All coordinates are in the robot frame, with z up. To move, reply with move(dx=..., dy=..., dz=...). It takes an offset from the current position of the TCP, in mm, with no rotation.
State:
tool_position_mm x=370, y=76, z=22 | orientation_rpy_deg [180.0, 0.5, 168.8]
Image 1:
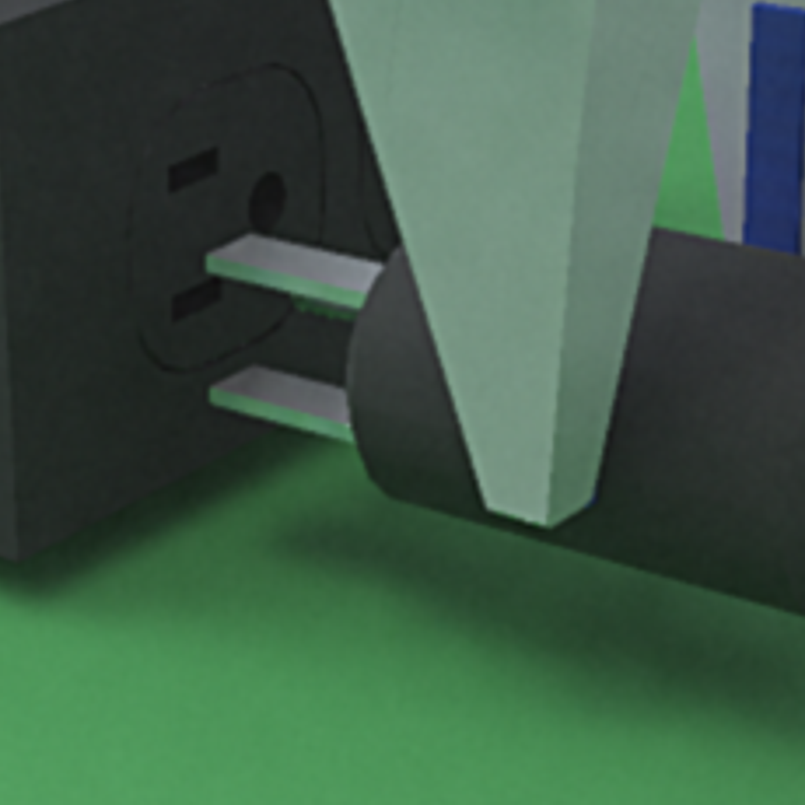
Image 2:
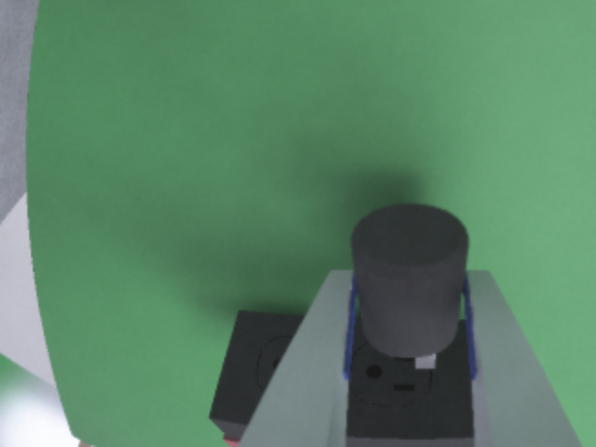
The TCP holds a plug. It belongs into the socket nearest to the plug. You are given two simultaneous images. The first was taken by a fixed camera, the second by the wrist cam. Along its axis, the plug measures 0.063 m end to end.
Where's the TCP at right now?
x=370, y=76, z=22
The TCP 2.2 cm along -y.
move(dx=0, dy=-22, dz=0)
